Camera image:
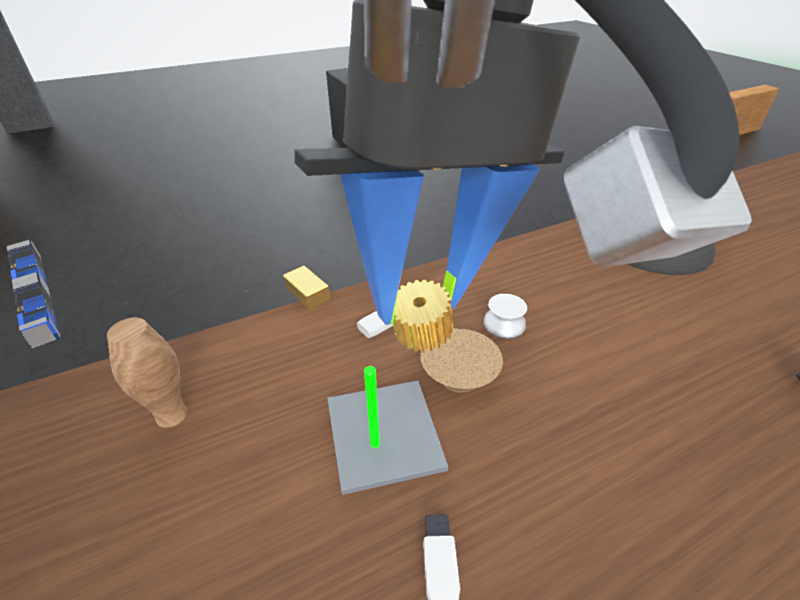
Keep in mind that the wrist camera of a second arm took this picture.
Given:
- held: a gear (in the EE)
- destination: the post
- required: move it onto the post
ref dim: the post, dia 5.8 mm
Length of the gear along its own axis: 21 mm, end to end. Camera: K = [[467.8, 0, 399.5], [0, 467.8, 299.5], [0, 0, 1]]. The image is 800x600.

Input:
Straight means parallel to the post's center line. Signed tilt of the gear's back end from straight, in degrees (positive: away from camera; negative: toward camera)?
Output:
-6.6°

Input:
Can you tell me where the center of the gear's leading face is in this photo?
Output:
(424, 328)

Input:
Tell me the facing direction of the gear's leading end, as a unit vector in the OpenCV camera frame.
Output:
[0.15, 0.68, 0.72]

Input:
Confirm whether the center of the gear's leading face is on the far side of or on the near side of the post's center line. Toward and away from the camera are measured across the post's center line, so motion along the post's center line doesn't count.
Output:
Far side

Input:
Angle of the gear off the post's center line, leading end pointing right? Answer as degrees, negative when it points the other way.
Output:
8.4

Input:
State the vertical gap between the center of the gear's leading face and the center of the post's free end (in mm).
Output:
5.9

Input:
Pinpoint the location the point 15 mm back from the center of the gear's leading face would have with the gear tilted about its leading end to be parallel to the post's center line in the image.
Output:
(424, 307)

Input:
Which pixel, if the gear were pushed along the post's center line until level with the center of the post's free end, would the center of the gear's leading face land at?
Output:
(423, 336)

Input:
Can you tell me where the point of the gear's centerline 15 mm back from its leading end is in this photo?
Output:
(420, 309)

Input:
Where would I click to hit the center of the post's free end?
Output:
(369, 369)
